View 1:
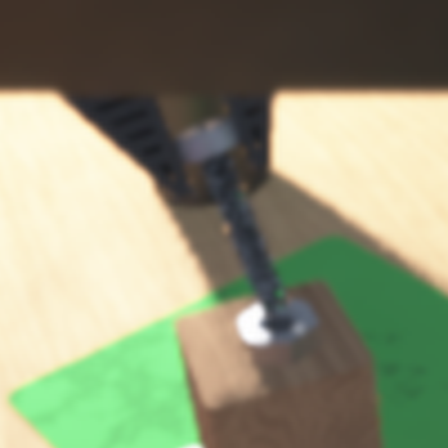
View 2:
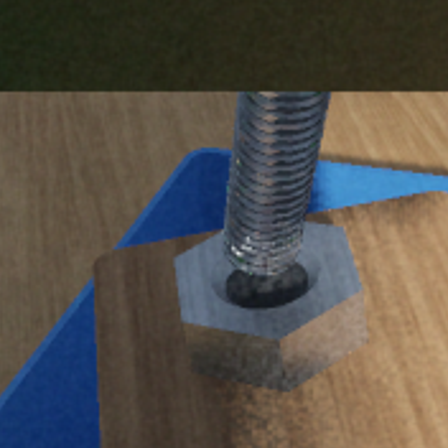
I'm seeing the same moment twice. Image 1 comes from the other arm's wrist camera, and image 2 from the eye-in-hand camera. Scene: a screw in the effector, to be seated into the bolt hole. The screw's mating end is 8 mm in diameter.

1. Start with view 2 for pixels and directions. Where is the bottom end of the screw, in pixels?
x=260, y=245
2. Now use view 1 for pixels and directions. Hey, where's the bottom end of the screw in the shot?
x=276, y=310
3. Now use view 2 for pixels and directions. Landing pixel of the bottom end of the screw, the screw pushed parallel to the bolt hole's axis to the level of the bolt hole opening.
x=264, y=271
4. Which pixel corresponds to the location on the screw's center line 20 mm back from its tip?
x=280, y=115
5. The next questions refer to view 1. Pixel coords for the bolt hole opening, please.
x=278, y=320
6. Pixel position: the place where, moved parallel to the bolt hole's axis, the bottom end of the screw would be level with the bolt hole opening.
x=278, y=321
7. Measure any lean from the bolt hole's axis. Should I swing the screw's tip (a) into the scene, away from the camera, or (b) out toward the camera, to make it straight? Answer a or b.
a
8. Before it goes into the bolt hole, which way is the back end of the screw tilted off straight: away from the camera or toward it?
The back end is tilted 17° away from the camera.
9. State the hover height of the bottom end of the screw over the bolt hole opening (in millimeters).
3.4 mm
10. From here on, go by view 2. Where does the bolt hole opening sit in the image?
x=264, y=273
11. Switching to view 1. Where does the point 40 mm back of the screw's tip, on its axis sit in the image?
x=215, y=160
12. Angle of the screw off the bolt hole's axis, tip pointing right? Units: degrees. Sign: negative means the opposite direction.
13
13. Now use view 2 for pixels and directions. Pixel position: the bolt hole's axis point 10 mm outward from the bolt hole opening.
x=252, y=194
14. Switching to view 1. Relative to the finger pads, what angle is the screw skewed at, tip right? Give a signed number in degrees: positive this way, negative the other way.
0
